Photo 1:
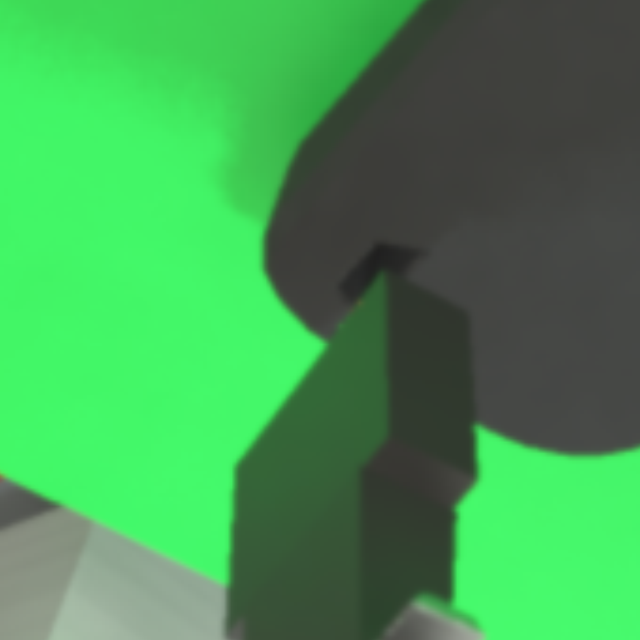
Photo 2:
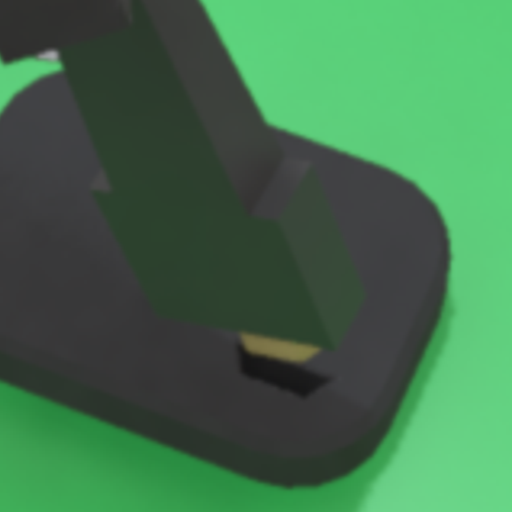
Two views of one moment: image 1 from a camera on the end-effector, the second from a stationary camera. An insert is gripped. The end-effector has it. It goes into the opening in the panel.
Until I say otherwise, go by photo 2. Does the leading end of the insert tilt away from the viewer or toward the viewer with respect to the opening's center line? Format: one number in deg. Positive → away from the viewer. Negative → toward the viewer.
-13

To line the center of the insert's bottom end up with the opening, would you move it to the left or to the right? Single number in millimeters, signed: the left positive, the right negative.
0.1

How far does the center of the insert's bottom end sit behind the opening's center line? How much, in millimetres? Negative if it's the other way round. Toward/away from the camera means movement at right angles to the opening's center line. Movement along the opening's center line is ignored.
-0.4

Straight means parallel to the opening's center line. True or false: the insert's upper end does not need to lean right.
false

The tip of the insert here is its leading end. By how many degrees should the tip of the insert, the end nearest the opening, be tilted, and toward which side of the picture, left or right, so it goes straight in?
18° to the left
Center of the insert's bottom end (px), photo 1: (348, 334)
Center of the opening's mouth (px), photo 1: (373, 276)
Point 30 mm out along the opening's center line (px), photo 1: (266, 606)
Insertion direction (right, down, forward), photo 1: [0.25, -0.78, 0.57]
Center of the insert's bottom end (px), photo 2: (280, 349)
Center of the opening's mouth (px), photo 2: (279, 372)
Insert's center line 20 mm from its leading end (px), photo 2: (217, 215)
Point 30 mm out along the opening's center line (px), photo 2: (280, 220)
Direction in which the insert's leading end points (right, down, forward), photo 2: [0.30, 0.50, 0.81]
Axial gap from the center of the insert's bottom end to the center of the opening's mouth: 5.8 mm
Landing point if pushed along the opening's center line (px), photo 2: (279, 375)
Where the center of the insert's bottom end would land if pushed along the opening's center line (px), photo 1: (368, 275)
